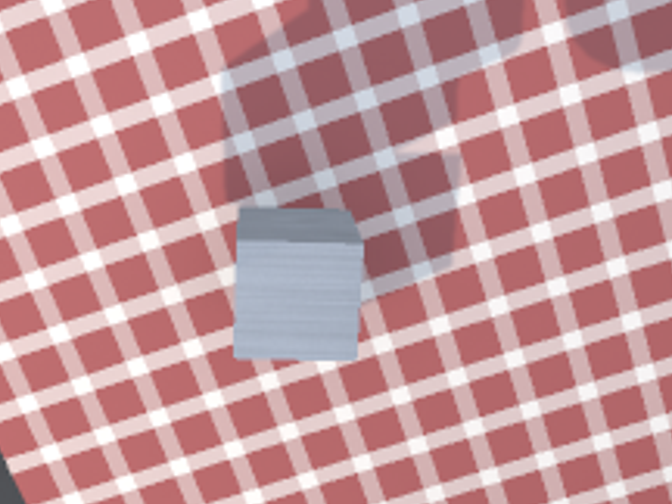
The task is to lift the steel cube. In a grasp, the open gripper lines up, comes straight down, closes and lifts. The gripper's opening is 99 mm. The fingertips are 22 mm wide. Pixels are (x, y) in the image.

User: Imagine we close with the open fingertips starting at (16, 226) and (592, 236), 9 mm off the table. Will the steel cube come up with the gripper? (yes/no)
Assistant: yes
